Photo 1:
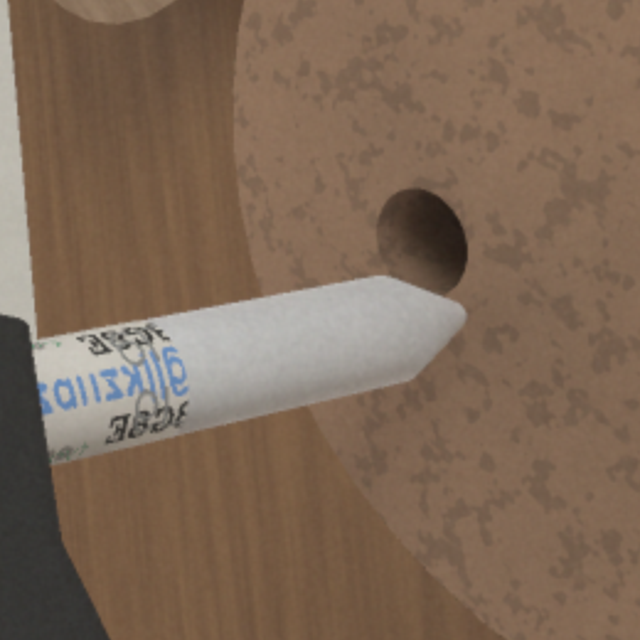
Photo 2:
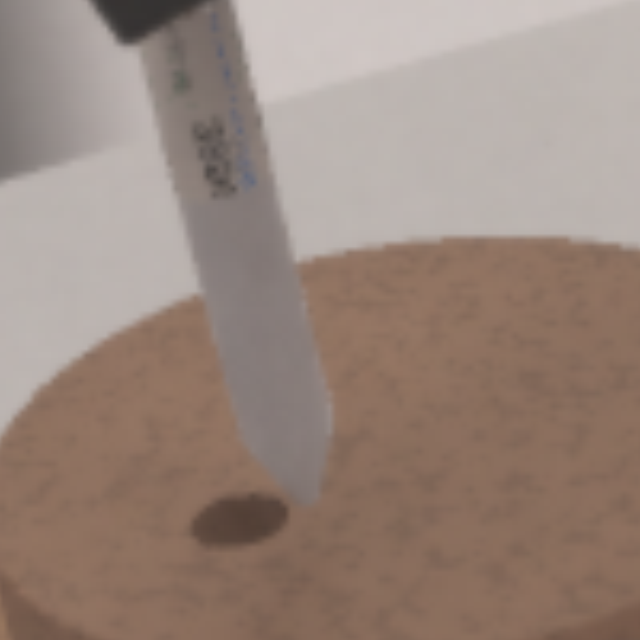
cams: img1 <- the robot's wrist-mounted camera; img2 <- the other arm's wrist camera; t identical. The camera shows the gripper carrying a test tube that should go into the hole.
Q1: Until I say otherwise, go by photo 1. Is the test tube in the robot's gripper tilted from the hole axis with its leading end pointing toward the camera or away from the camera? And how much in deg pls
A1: 1° toward
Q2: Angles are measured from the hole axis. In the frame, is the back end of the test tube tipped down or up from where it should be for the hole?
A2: up
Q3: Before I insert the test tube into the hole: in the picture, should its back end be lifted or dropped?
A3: Dropped
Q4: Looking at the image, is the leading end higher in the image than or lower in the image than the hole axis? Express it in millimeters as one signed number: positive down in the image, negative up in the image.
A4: 7.4
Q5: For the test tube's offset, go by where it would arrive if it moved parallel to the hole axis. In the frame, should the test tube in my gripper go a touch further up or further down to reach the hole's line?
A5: up
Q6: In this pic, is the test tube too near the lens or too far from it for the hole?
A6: Too near
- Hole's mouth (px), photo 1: (420, 242)
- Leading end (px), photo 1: (455, 314)
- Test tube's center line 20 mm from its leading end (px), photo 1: (297, 348)
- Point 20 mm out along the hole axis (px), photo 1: (274, 283)
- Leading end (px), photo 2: (307, 501)
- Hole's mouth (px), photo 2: (239, 520)
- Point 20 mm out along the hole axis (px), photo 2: (204, 355)
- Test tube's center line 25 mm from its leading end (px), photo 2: (251, 287)
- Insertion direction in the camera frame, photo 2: [0.09, 0.90, 0.42]
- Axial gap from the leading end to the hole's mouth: 2.6 mm
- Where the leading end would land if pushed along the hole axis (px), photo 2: (311, 522)
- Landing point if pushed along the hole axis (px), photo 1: (474, 309)
